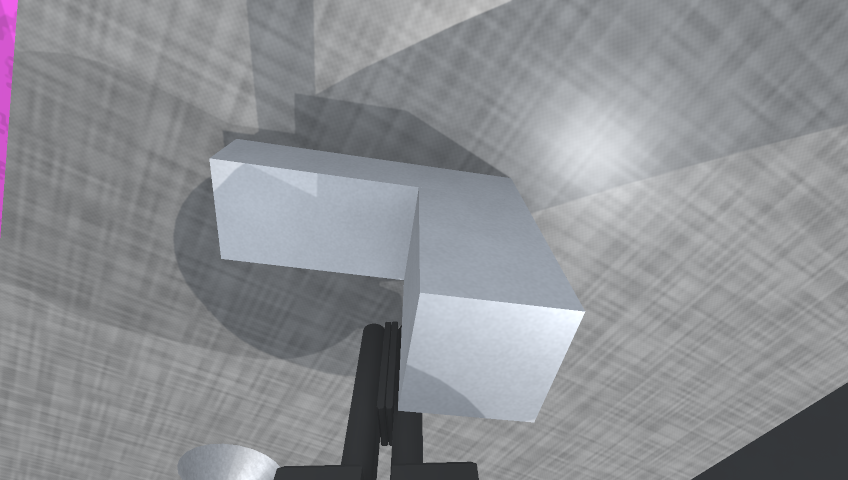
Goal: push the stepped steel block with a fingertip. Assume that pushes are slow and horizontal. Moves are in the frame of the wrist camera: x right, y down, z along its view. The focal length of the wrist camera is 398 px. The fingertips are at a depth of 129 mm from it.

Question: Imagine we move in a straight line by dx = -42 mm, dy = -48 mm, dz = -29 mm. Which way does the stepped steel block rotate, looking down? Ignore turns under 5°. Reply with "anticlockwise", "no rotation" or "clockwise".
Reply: clockwise
